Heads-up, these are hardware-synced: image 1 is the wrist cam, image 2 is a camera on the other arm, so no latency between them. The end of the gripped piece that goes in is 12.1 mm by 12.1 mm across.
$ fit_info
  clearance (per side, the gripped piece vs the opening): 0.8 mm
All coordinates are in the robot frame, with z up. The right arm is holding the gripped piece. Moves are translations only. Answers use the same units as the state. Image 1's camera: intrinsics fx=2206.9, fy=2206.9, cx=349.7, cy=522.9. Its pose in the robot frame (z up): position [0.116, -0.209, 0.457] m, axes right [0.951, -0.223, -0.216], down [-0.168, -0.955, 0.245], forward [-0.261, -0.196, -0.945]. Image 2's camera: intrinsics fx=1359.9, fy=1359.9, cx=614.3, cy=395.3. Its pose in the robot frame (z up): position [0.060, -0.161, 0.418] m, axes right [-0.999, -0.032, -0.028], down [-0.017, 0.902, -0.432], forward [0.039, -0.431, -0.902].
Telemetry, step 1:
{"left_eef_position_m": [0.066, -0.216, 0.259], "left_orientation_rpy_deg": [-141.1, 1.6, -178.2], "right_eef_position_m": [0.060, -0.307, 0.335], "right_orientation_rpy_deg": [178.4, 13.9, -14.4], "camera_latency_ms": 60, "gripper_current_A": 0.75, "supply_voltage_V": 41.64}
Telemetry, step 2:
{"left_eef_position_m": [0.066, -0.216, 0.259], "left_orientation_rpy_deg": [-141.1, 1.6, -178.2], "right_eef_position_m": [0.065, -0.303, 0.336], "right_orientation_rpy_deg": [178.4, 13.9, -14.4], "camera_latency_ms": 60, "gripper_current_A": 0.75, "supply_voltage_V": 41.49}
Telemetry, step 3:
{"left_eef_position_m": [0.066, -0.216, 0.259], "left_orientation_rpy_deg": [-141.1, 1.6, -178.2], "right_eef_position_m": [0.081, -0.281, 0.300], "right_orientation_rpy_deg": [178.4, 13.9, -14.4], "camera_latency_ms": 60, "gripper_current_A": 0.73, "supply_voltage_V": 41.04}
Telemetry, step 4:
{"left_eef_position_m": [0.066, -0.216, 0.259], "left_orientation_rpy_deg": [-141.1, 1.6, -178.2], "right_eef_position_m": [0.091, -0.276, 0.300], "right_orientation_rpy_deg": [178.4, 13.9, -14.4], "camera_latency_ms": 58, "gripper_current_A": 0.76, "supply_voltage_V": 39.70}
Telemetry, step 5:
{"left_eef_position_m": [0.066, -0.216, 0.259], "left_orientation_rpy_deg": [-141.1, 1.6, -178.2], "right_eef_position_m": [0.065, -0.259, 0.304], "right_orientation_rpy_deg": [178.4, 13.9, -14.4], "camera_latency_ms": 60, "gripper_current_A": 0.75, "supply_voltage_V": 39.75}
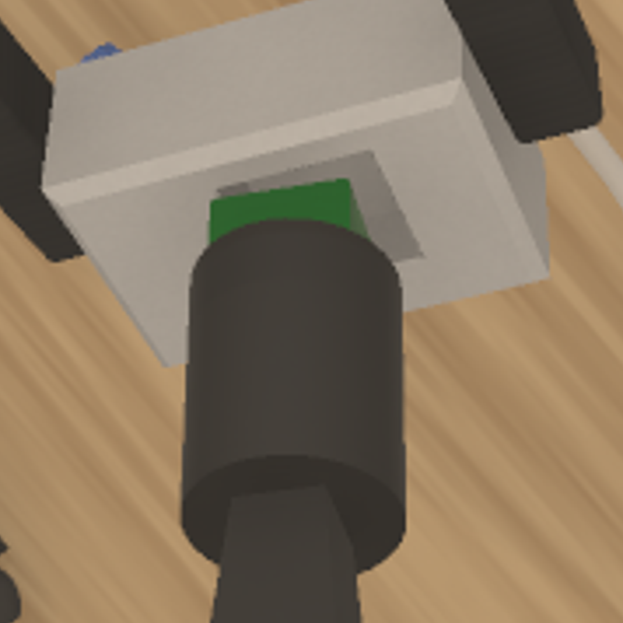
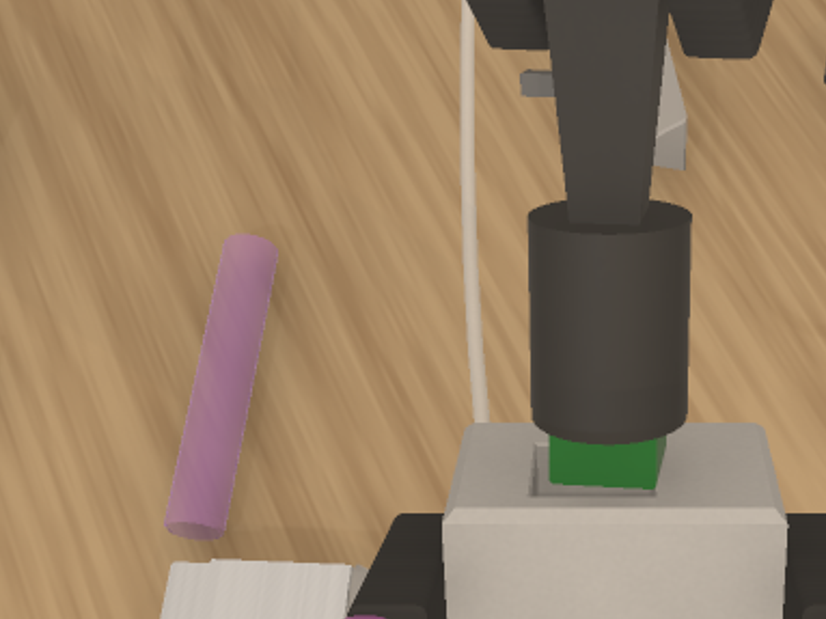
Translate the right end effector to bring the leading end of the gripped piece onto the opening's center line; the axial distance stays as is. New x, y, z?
[0.067, -0.259, 0.304]

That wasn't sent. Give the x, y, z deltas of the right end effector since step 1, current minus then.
[0.005, 0.048, -0.031]

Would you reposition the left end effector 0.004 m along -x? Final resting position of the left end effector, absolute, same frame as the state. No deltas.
[0.062, -0.216, 0.259]
